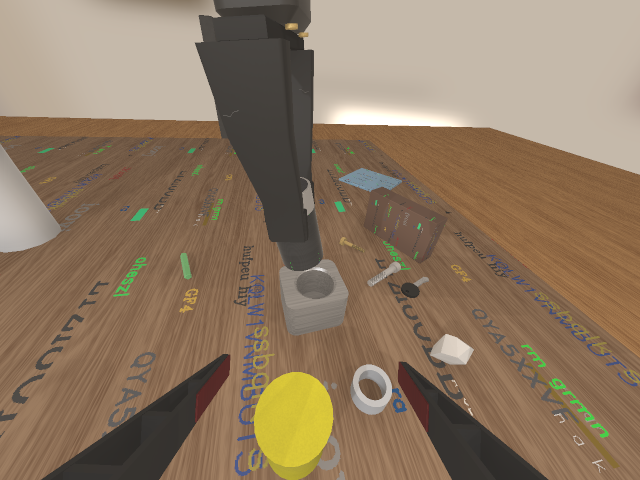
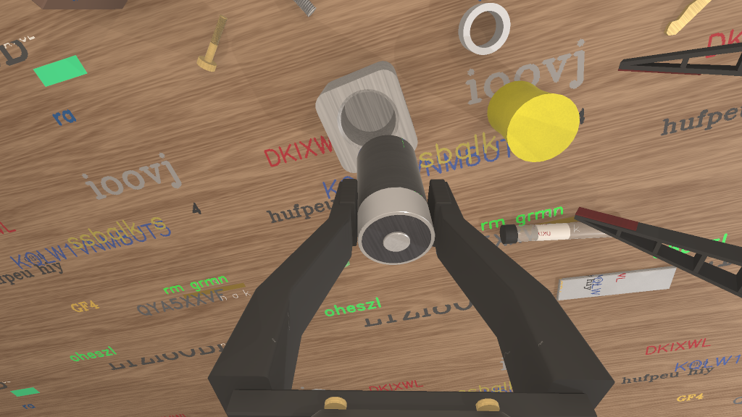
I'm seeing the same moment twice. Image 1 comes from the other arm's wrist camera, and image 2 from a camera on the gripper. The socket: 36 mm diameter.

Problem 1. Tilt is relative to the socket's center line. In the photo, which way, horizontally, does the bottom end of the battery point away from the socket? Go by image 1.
Right

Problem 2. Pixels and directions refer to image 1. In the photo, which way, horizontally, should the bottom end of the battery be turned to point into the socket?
Left

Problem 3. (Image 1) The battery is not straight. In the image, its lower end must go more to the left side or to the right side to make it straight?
left

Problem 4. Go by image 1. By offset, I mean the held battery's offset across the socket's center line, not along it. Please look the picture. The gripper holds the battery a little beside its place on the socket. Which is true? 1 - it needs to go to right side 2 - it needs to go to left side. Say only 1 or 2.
1

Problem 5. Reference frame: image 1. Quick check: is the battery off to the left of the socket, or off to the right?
It's off to the left.

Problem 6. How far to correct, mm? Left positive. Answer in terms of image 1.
-11.6 mm

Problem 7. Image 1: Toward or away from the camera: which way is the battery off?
Toward the camera

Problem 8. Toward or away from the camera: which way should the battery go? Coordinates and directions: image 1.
Away from the camera
